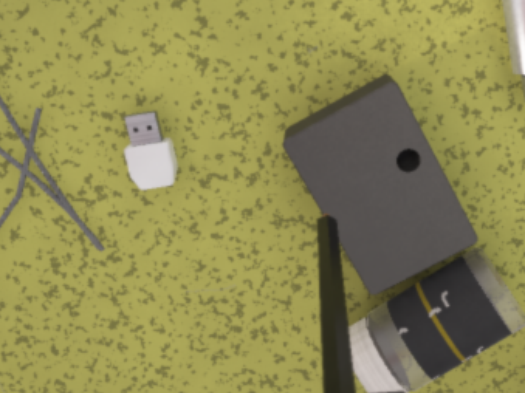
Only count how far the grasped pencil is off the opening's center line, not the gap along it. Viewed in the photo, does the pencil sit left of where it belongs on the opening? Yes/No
Yes
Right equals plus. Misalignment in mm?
-33 mm
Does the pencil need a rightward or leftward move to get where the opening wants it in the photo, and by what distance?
Rightward, 33 mm
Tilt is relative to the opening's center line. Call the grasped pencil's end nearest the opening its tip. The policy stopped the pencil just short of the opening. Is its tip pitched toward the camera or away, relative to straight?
Its tip is pitched toward the camera.
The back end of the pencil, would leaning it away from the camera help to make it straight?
No
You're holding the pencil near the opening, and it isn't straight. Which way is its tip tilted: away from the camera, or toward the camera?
toward
